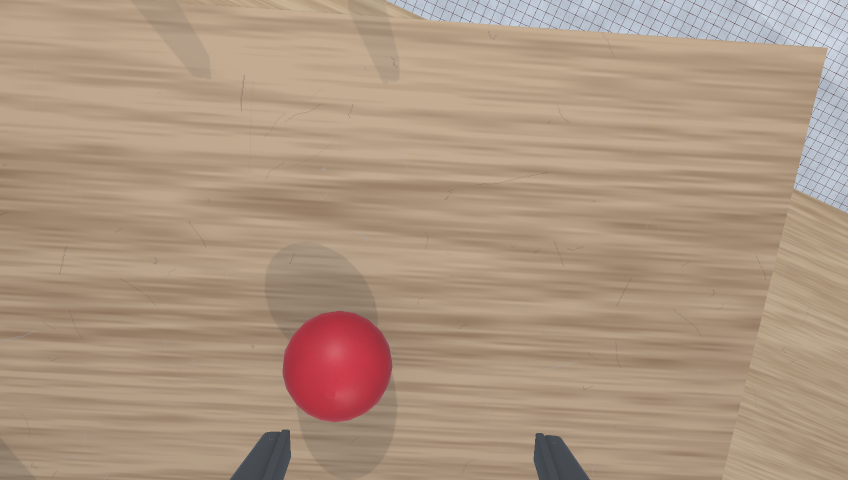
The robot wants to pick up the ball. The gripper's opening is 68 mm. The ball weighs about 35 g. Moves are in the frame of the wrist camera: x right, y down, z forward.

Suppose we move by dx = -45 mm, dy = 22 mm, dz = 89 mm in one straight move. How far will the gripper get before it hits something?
All the way
